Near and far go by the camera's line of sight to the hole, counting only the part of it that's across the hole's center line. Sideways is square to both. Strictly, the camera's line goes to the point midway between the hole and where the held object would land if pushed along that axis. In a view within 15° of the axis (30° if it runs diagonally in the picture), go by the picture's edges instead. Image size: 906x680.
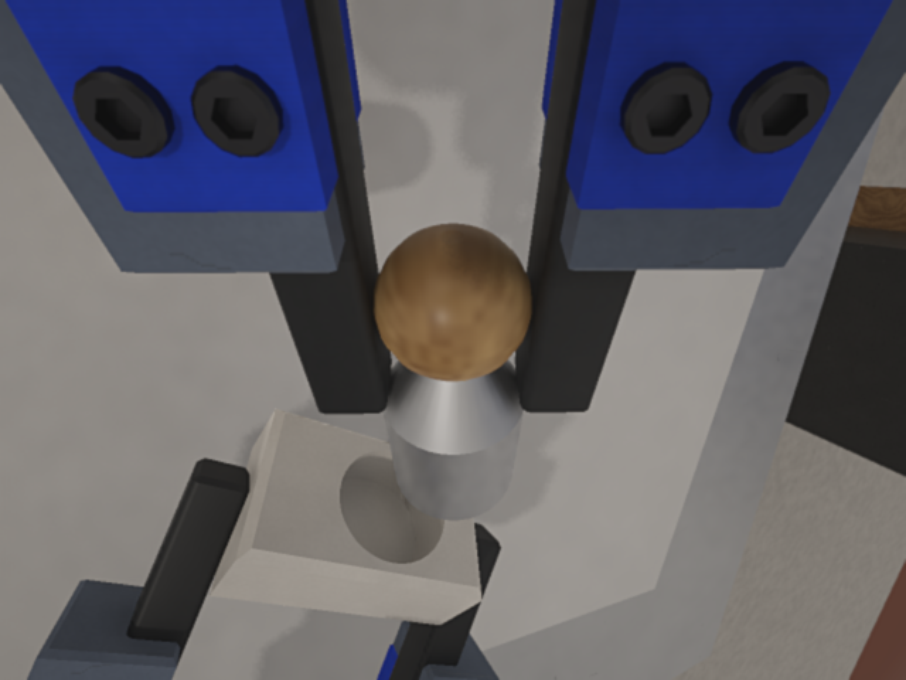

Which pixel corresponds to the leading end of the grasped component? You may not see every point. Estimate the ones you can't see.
[453, 463]
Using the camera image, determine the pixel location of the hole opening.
[394, 502]
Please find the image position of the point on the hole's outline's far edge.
[427, 473]
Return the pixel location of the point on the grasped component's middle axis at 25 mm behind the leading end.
[453, 383]
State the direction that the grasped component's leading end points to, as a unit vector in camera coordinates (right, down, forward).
[0.01, 0.70, 0.72]
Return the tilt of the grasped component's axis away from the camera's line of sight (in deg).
29
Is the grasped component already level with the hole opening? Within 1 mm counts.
No
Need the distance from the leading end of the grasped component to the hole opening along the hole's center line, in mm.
17.6
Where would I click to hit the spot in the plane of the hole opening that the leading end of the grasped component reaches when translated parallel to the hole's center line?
[409, 503]
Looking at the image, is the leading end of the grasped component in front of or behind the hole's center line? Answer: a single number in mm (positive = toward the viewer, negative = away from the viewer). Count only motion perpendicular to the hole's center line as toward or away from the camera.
-2.9
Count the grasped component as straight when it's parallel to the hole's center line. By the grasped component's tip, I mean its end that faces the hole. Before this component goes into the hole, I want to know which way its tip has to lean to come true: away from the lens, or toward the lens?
Toward the lens
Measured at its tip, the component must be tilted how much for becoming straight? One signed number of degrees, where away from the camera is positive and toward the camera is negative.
-26°
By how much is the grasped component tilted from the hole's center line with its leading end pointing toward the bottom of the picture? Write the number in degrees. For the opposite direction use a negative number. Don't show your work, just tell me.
22
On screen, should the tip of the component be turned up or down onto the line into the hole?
up
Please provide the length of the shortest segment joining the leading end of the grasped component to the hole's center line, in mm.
3.7
